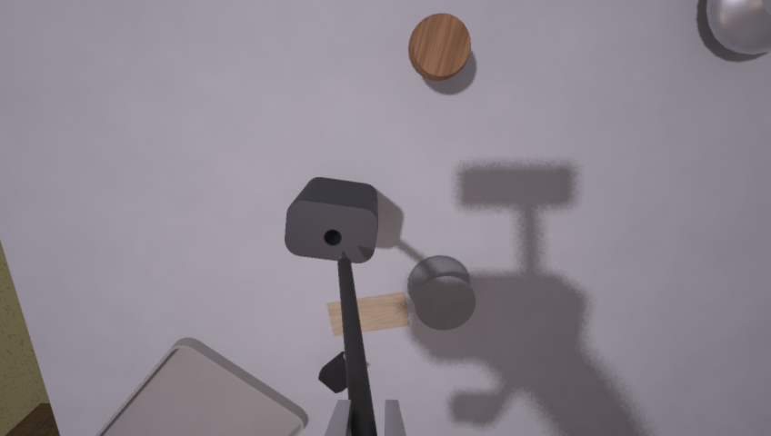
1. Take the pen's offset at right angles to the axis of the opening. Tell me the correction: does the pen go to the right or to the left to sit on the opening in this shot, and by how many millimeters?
To the left, 8.1 millimeters

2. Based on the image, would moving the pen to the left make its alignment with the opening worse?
No

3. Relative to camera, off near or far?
Near

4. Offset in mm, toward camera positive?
3.2 mm

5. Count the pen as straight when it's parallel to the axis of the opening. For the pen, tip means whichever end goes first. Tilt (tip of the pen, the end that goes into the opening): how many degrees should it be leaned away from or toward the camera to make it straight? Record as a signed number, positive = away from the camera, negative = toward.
2°

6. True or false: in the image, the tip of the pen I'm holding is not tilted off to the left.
False
